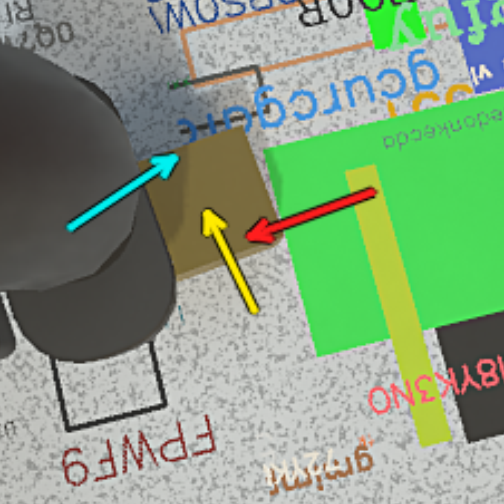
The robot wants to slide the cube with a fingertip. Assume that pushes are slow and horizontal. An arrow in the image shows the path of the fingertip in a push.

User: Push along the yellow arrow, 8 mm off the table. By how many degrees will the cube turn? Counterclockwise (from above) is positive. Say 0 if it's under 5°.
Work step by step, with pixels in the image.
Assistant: The push goes from [254, 310] to [207, 213].
In the image, it goes mostly up.
The center of mass is at [206, 207].
The push's line passes through the center of mass.
Pushing up, through the center of mass, slides it with almost no turn.
Answer: 0
